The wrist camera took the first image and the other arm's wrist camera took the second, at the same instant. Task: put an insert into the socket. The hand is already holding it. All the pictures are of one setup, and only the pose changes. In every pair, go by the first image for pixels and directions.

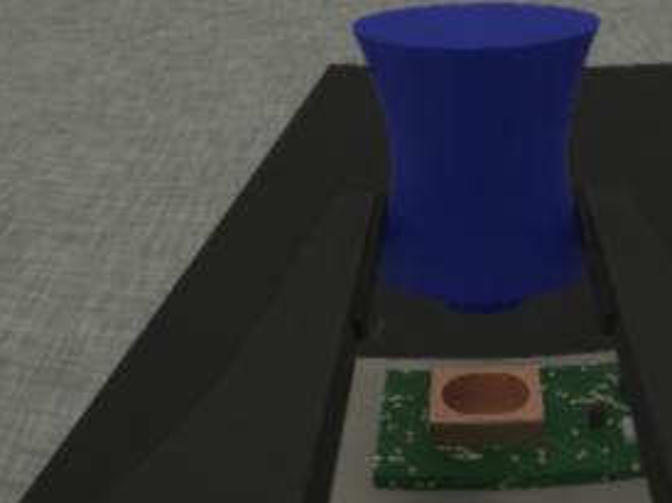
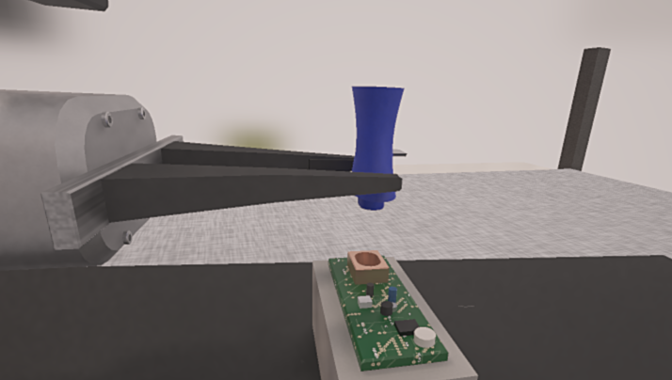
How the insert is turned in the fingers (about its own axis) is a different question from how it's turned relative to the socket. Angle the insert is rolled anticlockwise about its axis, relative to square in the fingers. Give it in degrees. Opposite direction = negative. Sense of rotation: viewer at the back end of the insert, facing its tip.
0.0
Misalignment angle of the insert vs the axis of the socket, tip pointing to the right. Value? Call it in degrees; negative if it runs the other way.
0.0
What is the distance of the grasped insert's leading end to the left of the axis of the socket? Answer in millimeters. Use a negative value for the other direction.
0.0
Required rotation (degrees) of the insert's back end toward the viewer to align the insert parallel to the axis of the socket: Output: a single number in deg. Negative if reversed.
0.0
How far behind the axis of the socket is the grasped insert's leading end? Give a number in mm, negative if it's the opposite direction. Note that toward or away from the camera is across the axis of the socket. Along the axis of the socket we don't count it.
0.0
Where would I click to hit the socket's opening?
(485, 393)
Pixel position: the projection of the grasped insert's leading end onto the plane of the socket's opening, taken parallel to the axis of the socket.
(485, 393)
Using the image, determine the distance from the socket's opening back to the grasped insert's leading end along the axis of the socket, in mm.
26.5

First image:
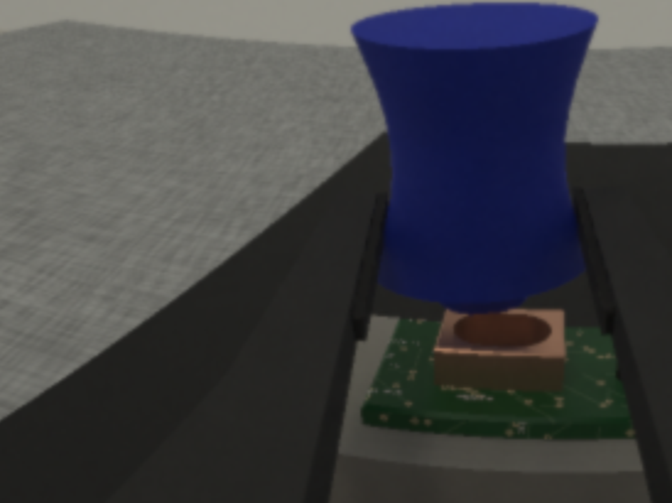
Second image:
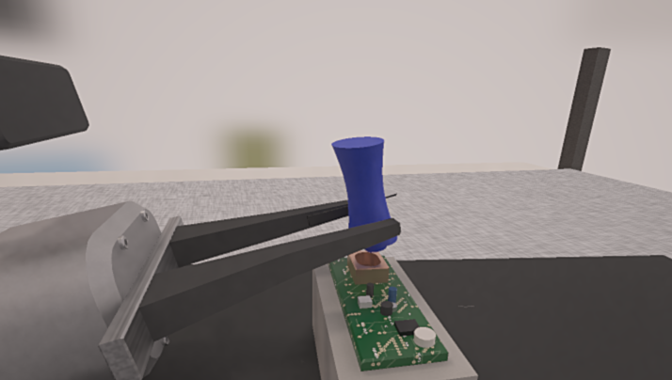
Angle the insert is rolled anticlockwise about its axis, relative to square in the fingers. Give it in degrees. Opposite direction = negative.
5.5
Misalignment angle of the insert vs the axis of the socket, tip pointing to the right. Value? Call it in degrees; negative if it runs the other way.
1.8
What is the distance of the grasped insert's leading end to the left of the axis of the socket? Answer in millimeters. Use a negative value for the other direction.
3.4
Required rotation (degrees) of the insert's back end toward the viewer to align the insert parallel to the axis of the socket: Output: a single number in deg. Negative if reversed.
-11.8
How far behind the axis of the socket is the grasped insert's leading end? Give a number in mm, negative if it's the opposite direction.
4.0
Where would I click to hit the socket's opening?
(502, 329)
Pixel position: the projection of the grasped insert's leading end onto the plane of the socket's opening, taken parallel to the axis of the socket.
(482, 317)
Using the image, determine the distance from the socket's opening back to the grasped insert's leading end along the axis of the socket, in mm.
4.9

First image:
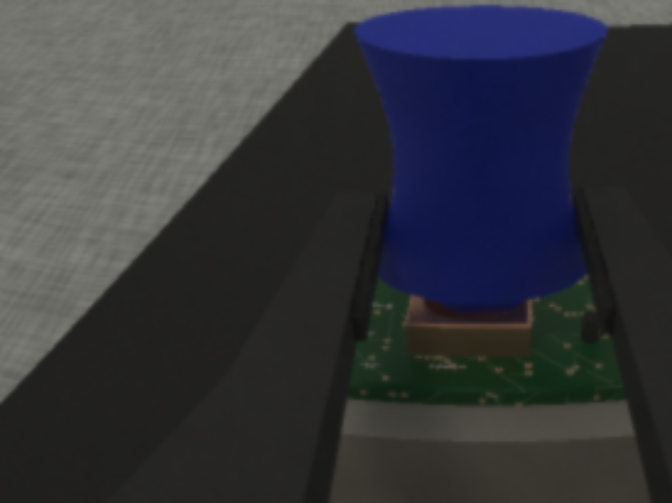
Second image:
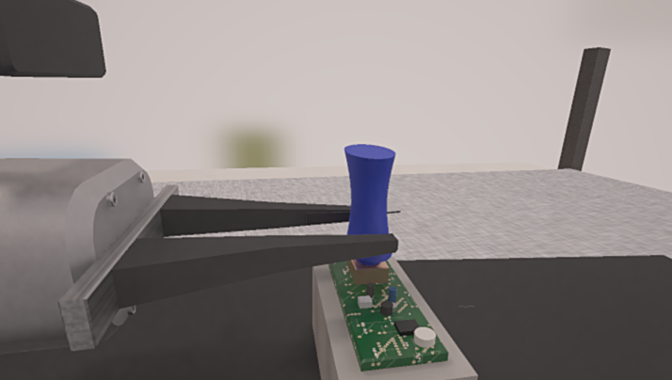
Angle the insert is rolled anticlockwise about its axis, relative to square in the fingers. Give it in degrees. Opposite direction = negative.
0.0
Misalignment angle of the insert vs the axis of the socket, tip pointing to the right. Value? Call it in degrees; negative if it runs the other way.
-1.0
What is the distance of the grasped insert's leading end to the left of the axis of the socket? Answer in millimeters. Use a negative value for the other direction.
-2.0
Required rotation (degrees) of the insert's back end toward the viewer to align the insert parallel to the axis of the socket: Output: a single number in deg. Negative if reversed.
-2.8
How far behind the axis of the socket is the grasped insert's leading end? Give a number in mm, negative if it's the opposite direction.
-0.4
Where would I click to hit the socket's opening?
(470, 296)
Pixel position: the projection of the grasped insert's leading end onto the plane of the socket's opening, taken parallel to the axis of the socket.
(481, 298)
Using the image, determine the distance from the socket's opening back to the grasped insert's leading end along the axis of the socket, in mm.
1.2
